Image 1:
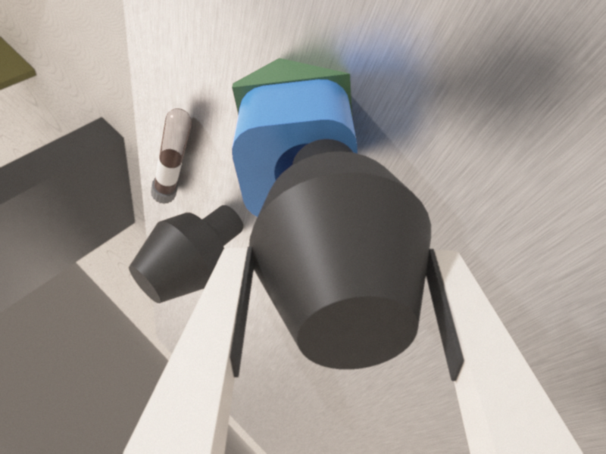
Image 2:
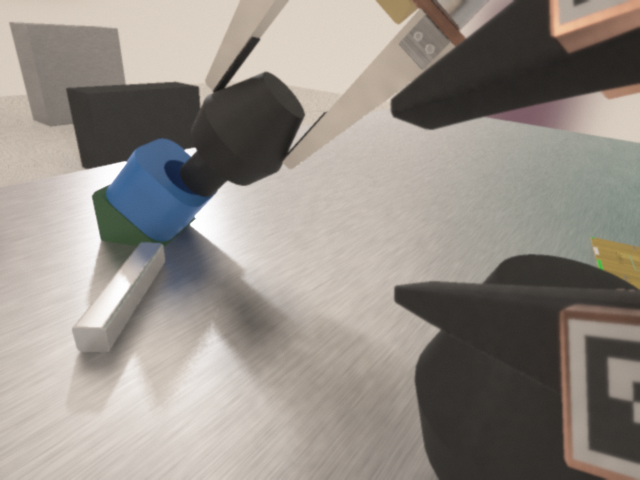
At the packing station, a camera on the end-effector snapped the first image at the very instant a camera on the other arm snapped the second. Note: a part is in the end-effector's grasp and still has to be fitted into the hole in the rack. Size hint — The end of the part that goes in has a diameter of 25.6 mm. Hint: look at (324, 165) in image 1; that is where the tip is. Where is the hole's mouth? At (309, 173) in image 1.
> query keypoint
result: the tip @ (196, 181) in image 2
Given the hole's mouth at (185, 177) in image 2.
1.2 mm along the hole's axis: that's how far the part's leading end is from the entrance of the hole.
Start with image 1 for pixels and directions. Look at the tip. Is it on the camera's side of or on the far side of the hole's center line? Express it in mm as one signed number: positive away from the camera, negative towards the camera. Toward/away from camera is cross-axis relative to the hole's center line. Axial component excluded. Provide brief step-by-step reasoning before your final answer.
Image 1: tip at (324, 165), hole at (309, 173)
Image 2: tip at (196, 181), hole at (185, 177)
Let g be the gap along the axis, d the offset away from image 1's camera, and s the offset to the right in image 1
s ≈ 6.1 mm
In image 1 it looks -2.8 mm out along the axis: 0.57 g + 0.82 d - 0.02 s = -2.8
In image 2 it looks 2.4 mm out along the axis: 0.84 g - 0.53 d - 0.11 s = 2.4
Solving: g = 1.1 mm, d = -4.0 mm
=> -4.0
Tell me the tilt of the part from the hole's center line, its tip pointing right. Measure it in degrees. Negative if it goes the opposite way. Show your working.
Tip at (324, 165)
50 mm back along its center line: (341, 254)
If it were straight, that would be at (331, 255)
The difference has a component of 10.1 px right
At about 3.2 px/mm, that's 10.1 / 3.2 = 3.2 mm
Its tail end leans asin(3.2 / 50) = 4° that way, so its tip points left
=> -4
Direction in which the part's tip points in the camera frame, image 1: [-0.07, -0.66, 0.75]
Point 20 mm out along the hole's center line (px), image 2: (203, 155)
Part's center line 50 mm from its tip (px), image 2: (248, 130)
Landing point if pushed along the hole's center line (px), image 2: (195, 182)
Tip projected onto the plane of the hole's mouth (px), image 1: (324, 164)
